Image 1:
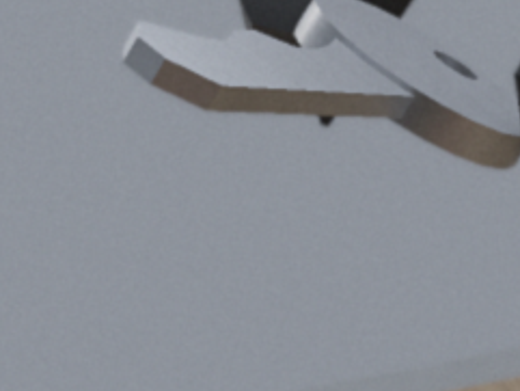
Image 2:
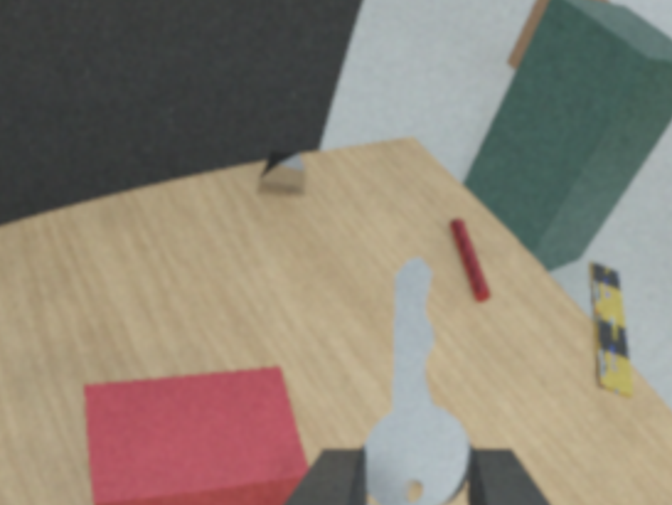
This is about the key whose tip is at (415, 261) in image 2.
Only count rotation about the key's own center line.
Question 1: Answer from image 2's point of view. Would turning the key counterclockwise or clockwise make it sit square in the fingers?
clockwise

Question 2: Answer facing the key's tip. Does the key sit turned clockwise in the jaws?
yes
